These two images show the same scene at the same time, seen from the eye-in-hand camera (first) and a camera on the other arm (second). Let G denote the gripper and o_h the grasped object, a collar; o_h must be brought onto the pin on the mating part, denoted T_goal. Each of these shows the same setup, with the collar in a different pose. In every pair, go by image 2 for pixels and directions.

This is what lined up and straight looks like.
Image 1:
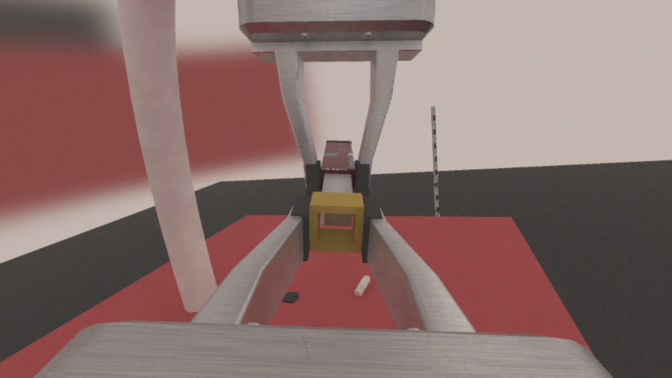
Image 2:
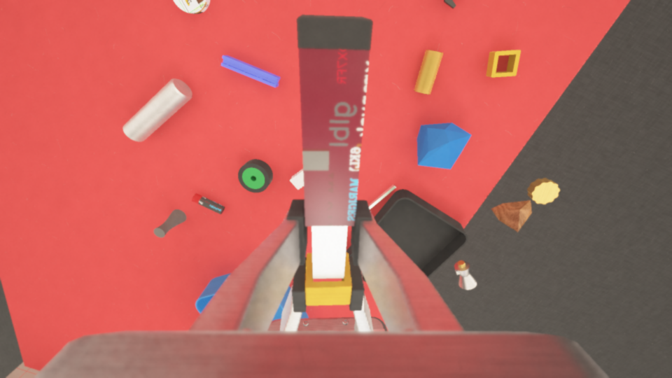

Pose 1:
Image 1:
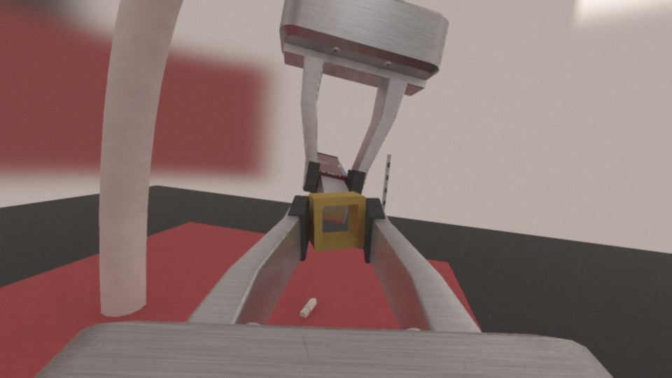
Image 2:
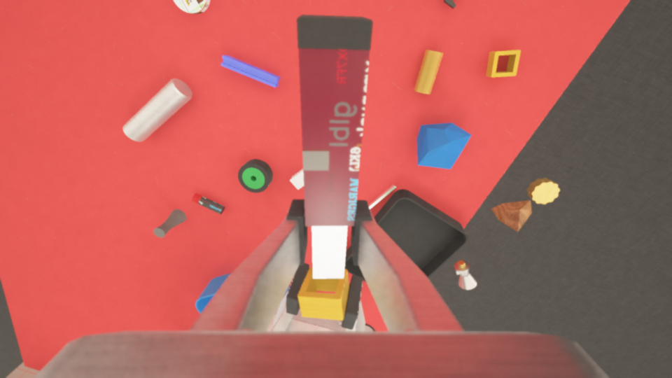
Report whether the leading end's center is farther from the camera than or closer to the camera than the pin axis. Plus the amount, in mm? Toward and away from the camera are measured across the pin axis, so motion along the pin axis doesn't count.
0.0 mm

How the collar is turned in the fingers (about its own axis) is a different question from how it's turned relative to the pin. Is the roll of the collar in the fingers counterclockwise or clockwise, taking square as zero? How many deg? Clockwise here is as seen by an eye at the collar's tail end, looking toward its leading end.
2° counterclockwise

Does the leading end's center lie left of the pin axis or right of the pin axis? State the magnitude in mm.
2.5 mm left
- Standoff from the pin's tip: 12.5 mm
